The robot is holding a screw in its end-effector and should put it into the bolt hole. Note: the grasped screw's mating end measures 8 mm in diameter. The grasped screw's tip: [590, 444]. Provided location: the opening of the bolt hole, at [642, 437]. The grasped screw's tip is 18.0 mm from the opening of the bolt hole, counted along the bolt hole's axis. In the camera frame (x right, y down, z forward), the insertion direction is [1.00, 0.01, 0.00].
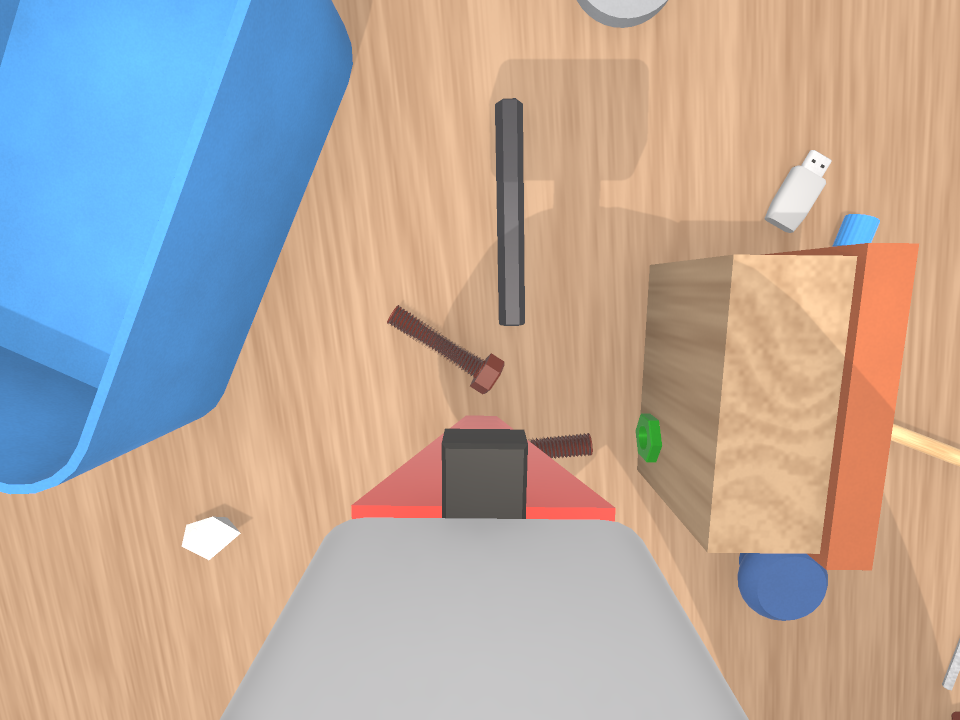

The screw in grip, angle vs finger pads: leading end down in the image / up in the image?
Up
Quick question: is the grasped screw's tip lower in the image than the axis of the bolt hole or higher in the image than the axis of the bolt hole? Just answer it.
Lower
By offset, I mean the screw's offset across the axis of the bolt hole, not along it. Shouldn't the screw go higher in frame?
Yes
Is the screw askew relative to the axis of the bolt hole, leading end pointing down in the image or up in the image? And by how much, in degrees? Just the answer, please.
6° up
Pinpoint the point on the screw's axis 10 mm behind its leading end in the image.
[561, 446]
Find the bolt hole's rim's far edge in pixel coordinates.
[638, 437]
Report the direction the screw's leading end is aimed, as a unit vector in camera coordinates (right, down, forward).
[1.00, -0.09, -0.03]
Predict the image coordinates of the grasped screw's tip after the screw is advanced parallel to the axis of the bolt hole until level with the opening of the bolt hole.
[642, 444]
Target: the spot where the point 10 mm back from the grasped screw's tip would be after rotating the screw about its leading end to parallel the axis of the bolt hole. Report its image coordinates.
[561, 443]
